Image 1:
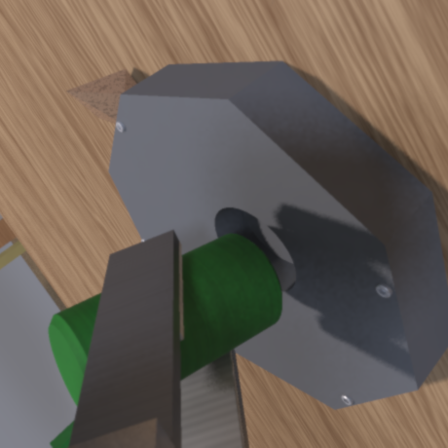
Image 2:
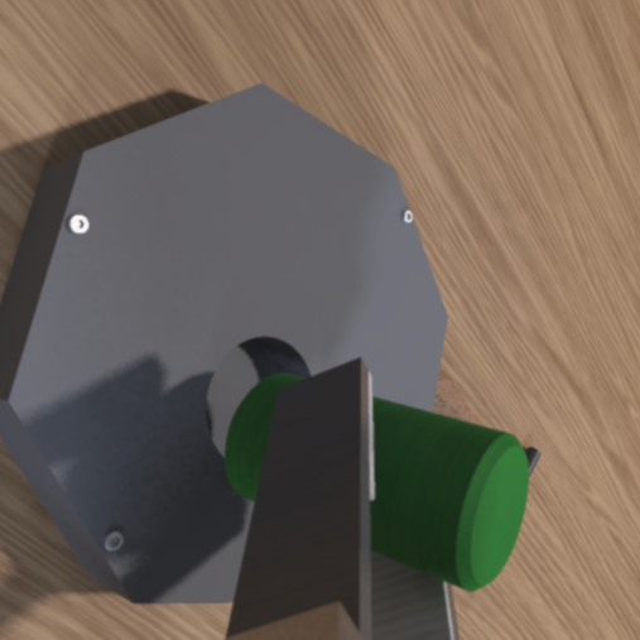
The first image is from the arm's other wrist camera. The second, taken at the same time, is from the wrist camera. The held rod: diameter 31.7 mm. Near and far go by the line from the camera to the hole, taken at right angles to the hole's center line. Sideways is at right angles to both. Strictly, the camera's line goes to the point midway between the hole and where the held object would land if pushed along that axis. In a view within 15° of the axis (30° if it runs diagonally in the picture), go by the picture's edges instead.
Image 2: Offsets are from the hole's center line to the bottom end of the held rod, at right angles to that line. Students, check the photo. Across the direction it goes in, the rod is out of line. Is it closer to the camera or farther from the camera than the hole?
Closer
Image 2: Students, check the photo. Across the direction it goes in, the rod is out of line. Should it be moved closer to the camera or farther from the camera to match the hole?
Farther
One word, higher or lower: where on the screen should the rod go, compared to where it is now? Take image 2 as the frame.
higher
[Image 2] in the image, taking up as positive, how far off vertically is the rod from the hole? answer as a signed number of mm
-7.7 mm
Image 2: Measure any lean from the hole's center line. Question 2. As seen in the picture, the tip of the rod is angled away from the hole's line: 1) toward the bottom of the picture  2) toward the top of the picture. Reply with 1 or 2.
2
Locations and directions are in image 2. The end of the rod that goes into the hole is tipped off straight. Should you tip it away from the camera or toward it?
away
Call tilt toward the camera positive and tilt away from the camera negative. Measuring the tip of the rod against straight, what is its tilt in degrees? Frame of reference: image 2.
+13°
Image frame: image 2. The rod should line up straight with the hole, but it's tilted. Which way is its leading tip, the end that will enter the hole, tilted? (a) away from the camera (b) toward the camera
b
